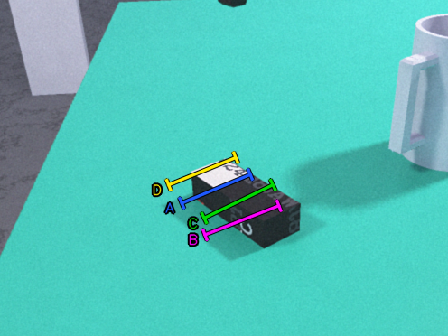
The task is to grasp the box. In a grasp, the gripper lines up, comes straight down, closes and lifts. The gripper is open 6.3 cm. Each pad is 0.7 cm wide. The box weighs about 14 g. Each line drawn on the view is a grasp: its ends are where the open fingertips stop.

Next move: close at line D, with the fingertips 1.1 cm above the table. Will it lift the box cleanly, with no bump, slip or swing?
No.
